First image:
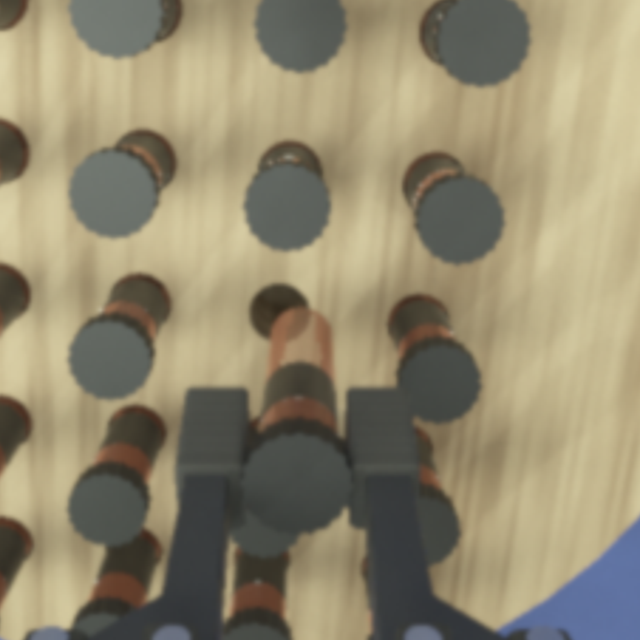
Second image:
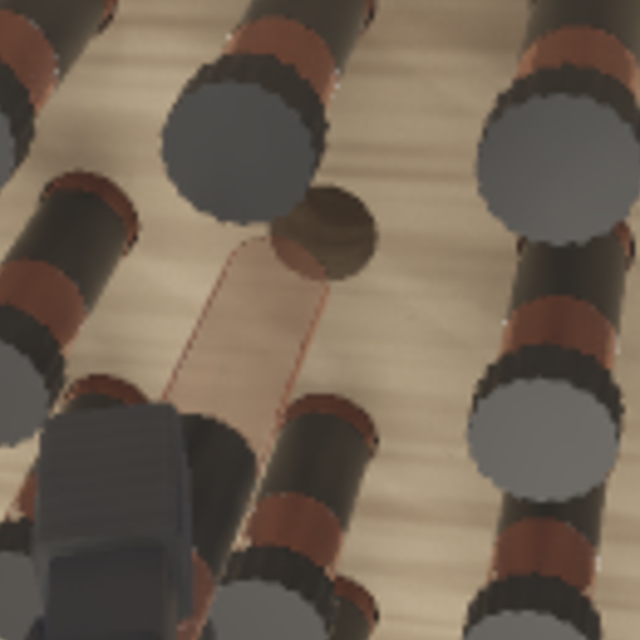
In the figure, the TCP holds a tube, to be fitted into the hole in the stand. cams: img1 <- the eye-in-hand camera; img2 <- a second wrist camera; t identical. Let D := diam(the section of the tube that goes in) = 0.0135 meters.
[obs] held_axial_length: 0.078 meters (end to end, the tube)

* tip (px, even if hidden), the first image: (302, 336)
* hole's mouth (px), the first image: (279, 313)
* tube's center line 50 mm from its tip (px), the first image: (299, 418)
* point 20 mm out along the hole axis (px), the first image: (277, 338)
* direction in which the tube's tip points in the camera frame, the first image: [0.01, -0.33, 0.94]
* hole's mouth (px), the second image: (322, 233)
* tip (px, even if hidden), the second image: (276, 280)
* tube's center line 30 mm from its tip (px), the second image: (217, 419)
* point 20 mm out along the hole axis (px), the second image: (292, 310)
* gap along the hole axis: 22 mm
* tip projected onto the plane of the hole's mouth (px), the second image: (311, 197)
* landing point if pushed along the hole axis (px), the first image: (302, 309)
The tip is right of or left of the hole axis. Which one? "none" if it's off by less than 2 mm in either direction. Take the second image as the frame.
left
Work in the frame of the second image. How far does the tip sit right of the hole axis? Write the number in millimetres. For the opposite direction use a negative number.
-3
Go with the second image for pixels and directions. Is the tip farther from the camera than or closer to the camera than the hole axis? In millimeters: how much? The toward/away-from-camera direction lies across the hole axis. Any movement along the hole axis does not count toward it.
closer, 4 mm
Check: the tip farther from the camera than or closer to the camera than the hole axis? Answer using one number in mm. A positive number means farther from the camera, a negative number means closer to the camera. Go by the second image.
-4
